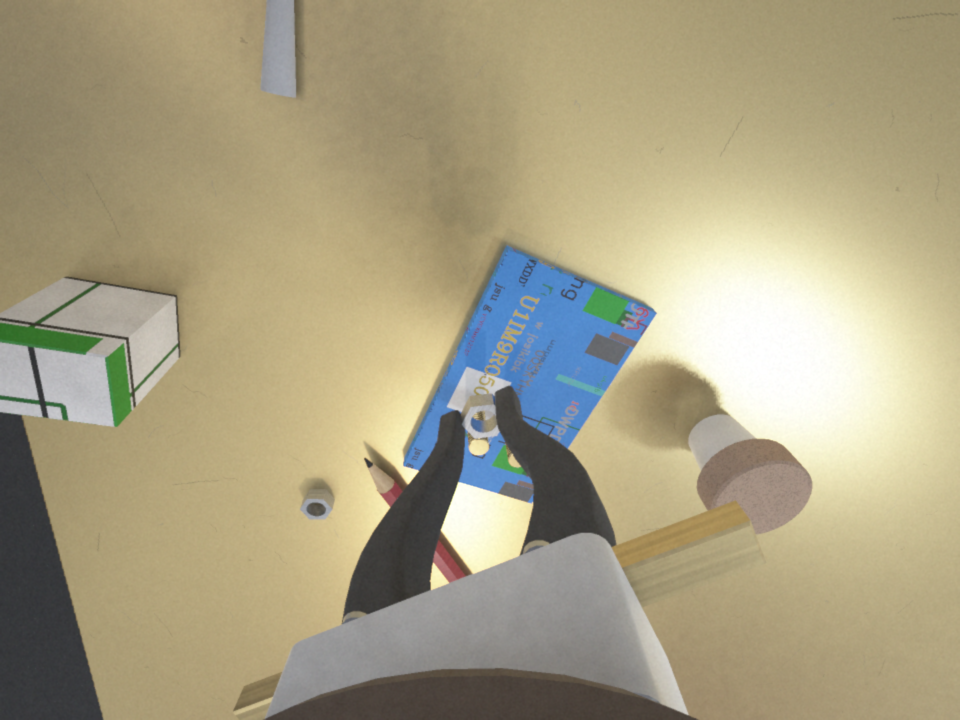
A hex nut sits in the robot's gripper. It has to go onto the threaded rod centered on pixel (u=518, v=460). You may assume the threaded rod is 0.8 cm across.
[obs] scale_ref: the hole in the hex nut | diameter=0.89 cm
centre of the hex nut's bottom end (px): [482, 409]
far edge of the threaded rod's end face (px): [519, 467]
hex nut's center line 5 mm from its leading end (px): [483, 418]
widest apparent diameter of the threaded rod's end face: 20 px
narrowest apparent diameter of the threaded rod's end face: 15 px
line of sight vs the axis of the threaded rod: 41°
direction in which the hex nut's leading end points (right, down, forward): [-0.07, -0.49, 0.87]
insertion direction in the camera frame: [-0.07, -0.49, 0.87]
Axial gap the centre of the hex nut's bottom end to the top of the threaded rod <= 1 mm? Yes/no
no
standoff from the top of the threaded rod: 9.6 mm
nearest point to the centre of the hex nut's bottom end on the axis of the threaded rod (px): [521, 477]
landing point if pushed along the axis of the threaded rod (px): [480, 394]
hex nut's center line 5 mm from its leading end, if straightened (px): [483, 418]
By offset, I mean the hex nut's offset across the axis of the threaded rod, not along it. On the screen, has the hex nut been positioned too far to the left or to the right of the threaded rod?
It has been positioned too far to the left.
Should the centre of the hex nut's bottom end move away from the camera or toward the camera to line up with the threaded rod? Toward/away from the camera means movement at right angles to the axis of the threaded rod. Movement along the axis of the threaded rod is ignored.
away
